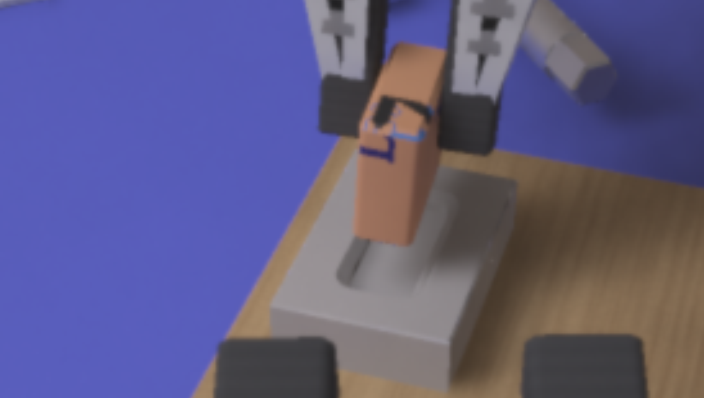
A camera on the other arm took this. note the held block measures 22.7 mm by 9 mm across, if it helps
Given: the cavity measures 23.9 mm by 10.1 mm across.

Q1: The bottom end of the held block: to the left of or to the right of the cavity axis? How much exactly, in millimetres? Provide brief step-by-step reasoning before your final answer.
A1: Leading end at (397, 200), cavity at (399, 238)
Gap along the axis ≈ 7.0 mm
Pushed straight in, it lands at (396, 237)
Its miss has a component of 2.7 px to the left
Scale that way ≈ 6.51 px/mm
Offset = 2.7 / 6.51 = 0.4 mm
Answer: left, 0.4 mm

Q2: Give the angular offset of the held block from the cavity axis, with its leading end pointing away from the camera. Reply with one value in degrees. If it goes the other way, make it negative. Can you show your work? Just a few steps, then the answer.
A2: Leading end at (397, 200)
20 mm back along its center line: (408, 85)
If it were straight, that would be at (399, 83)
The difference has a component of 1.2 px nearer to the camera
At about 3.97 px/mm, that's 1.2 / 3.97 = 0.3 mm
Its upper end leans asin(0.3 / 20) = 1° that way, so its leading end points further from the camera
Answer: +1

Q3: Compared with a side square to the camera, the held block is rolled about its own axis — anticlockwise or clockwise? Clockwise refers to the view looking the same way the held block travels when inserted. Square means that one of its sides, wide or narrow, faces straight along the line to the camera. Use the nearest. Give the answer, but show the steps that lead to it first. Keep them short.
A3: Across its leading end, its midline runs from (374, 195) to (420, 204)
Square to the camera, that would run from (374, 198) to (420, 202)
So it's rolled about 9° clockwise
Answer: clockwise

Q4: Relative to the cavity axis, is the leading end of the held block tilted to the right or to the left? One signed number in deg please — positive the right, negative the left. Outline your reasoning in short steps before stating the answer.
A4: Leading end at (397, 200)
20 mm back along its center line: (408, 85)
If it were straight, that would be at (399, 83)
The difference has a component of 8.6 px to the right
At about 7.15 px/mm, that's 8.6 / 7.15 = 1.2 mm
Its upper end leans asin(1.2 / 20) = 3° that way, so its leading end points to the left
Answer: -3

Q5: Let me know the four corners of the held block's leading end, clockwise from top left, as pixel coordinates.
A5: (389, 156), (433, 164), (405, 247), (358, 238)

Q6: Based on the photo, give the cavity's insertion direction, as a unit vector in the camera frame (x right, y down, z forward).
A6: [-0.02, 0.68, 0.74]

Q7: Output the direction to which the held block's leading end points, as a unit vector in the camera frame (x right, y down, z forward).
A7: [-0.08, 0.66, 0.75]

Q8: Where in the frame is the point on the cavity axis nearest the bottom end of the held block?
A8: (400, 201)
